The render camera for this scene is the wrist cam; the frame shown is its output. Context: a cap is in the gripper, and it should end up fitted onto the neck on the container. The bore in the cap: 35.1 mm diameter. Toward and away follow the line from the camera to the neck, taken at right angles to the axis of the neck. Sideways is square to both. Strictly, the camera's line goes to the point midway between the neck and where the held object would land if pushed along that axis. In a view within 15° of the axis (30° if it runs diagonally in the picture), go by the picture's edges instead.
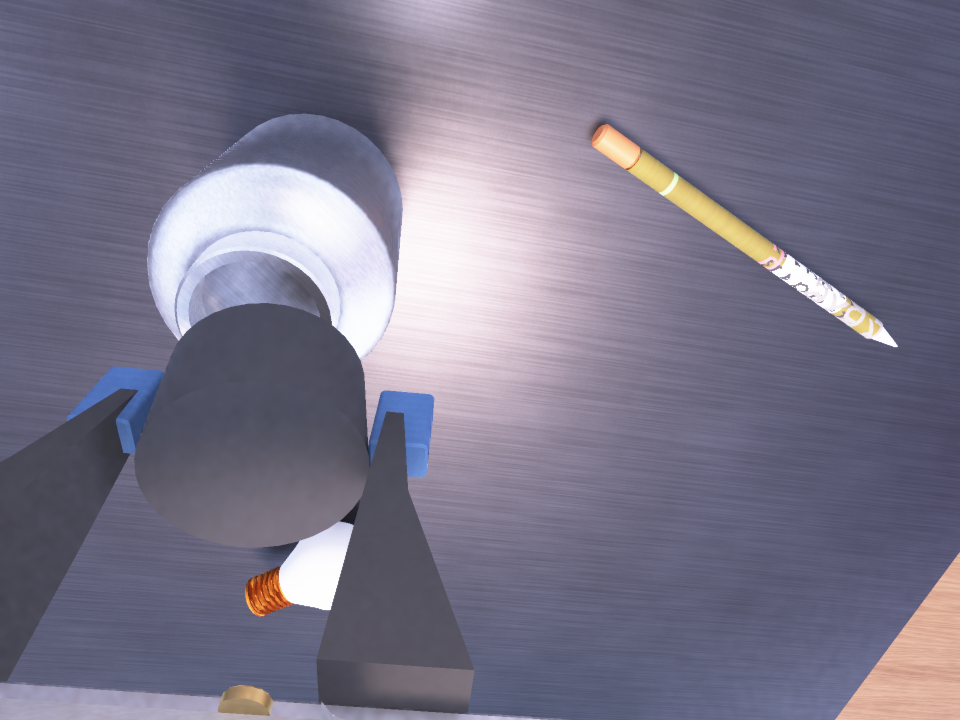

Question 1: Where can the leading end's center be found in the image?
(269, 384)
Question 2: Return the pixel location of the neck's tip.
(255, 321)
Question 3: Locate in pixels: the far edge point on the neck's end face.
(231, 379)
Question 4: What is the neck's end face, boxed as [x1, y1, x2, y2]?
[176, 250, 331, 385]
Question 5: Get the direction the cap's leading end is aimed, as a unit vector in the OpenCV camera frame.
[-0.17, -0.55, 0.82]
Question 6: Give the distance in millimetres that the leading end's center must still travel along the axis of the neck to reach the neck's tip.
14.5 mm
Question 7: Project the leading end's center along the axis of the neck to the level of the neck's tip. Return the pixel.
(282, 350)
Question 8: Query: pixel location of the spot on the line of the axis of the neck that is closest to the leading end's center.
(239, 354)
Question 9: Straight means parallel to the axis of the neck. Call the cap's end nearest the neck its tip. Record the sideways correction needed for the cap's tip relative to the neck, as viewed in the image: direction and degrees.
Right, 7°
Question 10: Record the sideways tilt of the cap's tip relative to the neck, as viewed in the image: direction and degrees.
Left, 7°
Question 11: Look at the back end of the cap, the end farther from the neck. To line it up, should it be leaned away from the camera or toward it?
Toward it
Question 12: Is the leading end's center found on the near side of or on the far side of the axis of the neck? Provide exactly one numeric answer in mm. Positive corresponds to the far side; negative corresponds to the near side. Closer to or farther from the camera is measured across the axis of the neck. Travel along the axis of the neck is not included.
4.1
